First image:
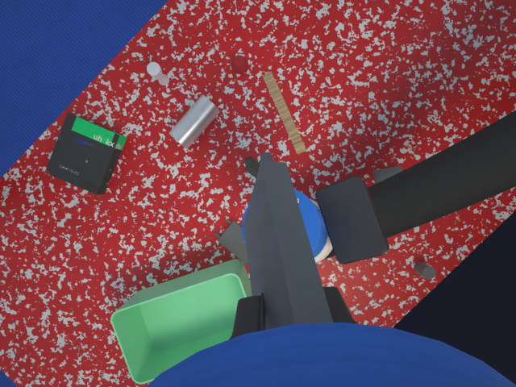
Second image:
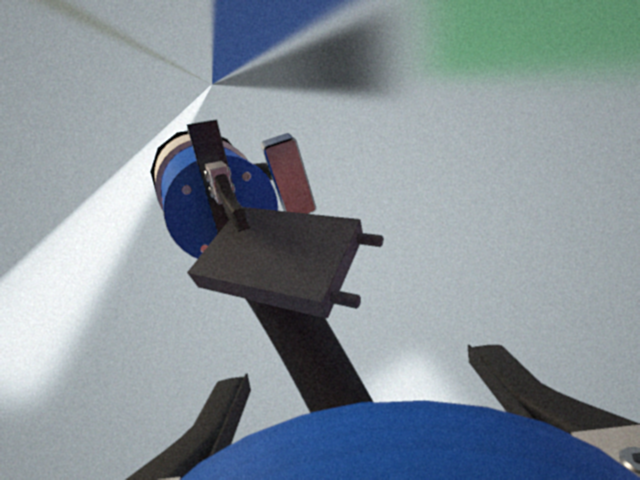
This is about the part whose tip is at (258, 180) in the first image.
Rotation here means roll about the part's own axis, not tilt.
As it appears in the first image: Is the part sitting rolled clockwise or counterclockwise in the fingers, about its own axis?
clockwise
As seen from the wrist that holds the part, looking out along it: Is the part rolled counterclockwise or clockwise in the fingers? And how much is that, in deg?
clockwise, 19°
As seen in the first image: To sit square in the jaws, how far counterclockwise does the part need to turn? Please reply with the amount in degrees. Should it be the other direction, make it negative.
19
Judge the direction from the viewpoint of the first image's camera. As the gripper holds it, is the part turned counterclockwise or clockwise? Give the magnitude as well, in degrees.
clockwise, 19°
